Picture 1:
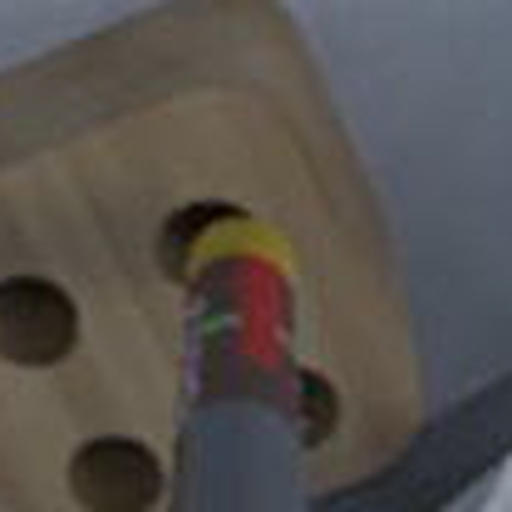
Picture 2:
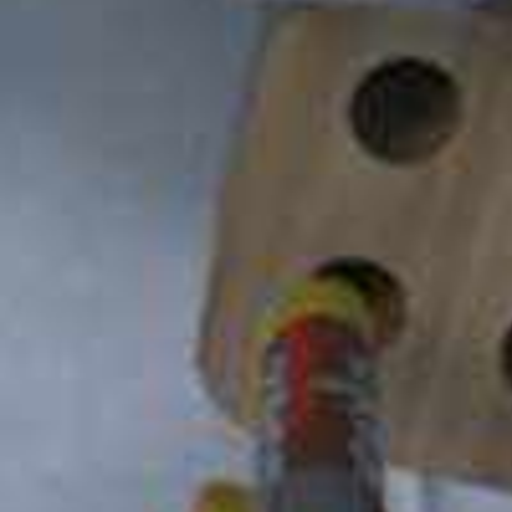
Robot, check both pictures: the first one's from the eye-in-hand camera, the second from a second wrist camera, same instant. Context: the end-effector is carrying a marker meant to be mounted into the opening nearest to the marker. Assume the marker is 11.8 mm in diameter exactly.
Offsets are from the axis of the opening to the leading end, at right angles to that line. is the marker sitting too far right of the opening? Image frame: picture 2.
no
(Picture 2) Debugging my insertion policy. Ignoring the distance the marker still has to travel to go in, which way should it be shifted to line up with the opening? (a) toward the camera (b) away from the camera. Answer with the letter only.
b
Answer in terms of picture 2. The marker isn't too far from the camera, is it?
No, it isn't.
